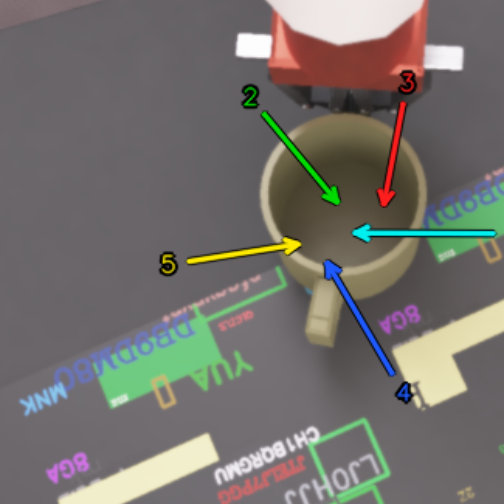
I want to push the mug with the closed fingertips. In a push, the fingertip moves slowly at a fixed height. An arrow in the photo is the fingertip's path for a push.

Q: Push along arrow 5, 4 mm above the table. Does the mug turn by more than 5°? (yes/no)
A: no
